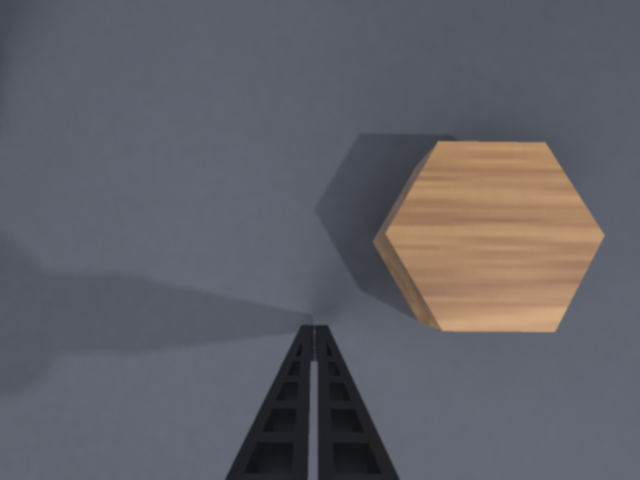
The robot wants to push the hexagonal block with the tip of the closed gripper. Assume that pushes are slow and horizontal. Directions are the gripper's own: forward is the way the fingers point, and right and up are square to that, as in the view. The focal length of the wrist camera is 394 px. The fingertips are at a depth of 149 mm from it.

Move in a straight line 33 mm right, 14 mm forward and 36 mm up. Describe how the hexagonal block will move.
It slides, and turns clockwise by about 10° (seen from above).
